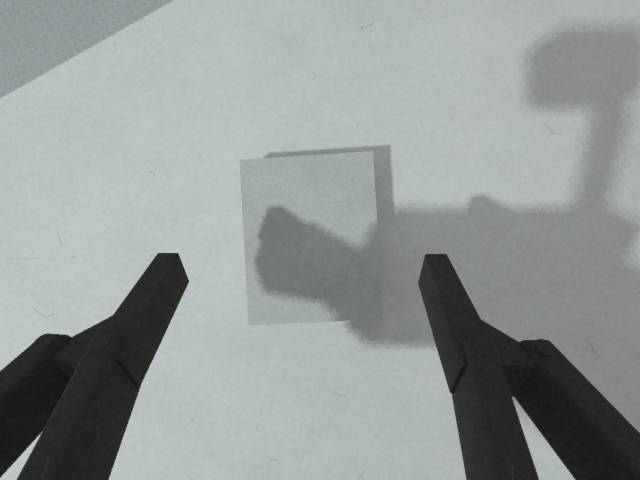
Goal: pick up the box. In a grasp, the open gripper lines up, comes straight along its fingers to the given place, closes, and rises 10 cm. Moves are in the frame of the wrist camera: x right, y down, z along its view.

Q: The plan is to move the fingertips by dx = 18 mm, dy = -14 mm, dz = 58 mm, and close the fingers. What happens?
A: A finger hits the box on the way in.

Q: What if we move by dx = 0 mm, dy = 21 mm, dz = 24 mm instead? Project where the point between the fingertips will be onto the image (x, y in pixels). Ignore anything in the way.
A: (304, 313)

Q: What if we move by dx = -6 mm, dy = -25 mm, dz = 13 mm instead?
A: (287, 204)

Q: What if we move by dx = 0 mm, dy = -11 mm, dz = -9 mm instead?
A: (299, 238)
